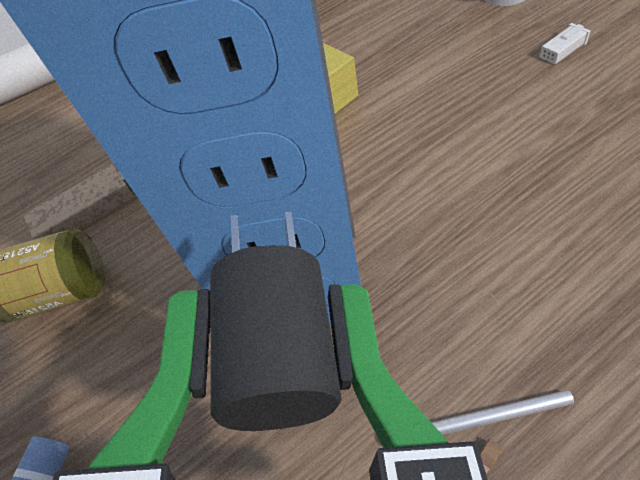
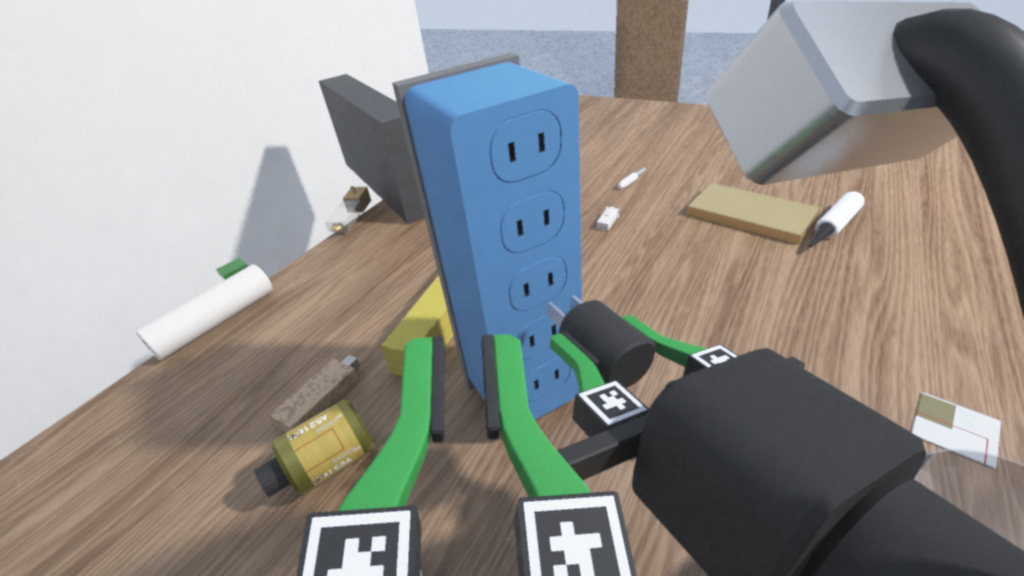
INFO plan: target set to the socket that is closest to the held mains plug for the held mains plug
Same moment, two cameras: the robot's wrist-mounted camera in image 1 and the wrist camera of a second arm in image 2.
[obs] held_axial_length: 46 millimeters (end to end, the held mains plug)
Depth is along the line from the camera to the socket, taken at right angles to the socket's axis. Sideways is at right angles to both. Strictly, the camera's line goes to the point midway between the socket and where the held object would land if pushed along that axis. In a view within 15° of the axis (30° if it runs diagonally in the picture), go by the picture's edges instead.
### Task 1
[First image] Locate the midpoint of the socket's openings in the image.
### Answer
(244, 172)

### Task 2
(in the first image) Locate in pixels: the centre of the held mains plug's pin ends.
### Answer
(261, 220)

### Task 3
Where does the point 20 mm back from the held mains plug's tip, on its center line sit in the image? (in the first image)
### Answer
(267, 292)

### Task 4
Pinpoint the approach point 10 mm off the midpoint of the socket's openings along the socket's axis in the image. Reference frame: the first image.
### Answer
(245, 203)

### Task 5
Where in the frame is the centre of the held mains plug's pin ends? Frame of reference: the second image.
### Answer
(559, 304)

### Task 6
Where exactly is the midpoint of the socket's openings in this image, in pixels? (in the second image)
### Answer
(538, 284)

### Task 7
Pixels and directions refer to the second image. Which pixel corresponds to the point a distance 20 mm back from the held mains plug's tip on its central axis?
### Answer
(588, 329)

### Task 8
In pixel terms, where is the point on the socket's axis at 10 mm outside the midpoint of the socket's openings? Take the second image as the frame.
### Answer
(550, 295)

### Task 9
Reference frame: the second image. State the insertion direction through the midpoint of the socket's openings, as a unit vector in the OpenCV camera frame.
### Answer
[-0.49, -0.50, 0.71]

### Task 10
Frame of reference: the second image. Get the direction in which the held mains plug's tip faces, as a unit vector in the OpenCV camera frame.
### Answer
[-0.52, -0.49, 0.70]

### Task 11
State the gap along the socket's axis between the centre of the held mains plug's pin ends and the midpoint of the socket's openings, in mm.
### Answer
12.3

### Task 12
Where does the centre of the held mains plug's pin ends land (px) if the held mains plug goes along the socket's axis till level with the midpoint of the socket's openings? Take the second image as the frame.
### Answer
(544, 290)

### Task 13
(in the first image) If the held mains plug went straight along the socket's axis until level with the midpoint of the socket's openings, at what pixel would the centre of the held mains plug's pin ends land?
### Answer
(259, 182)

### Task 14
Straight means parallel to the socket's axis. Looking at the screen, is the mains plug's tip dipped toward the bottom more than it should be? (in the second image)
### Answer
Yes

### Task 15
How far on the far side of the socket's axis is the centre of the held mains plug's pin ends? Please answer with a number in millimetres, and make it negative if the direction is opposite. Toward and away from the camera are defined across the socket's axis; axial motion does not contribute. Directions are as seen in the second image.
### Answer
5.4

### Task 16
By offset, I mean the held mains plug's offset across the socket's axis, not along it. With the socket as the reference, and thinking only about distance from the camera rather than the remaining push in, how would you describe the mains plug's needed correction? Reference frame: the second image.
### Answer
Closer to the camera

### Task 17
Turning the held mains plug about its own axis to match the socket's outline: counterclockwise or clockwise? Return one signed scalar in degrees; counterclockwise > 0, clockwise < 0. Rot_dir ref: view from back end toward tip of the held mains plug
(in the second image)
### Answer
13

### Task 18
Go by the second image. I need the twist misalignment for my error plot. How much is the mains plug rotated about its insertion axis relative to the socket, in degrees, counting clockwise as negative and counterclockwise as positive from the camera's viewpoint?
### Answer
-13°

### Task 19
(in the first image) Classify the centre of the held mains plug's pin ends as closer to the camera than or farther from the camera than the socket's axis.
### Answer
Farther

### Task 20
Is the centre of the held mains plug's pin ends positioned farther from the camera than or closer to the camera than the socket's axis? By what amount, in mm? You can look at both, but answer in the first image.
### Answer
3.8 mm farther
